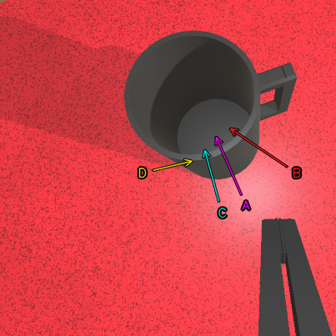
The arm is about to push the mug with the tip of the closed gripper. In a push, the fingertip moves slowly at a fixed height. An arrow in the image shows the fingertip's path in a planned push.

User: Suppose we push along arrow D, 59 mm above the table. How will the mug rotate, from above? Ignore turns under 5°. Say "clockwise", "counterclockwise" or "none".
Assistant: counterclockwise
